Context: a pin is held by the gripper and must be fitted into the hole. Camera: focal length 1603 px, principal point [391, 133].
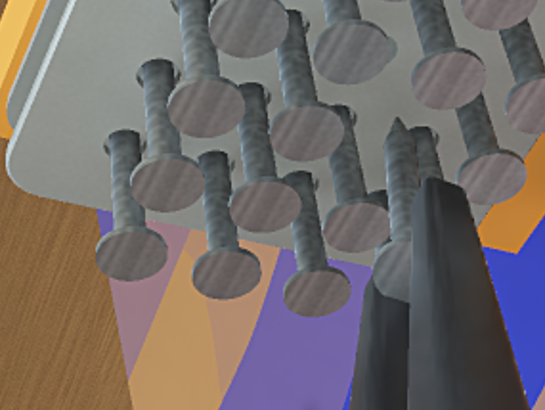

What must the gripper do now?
Swing the pin's rear end 5° to the right and 10° away from the viewer, pivoting on its tip. Shift the pin 2.5 mm toward the viewer. Then slide it straight in.
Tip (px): [397, 118]
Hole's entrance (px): [376, 50]
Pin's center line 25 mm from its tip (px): [408, 233]
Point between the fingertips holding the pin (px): [413, 235]
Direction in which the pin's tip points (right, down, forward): [-0.05, -0.56, 0.83]
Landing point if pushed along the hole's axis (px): [383, 63]
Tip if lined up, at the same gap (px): [389, 106]
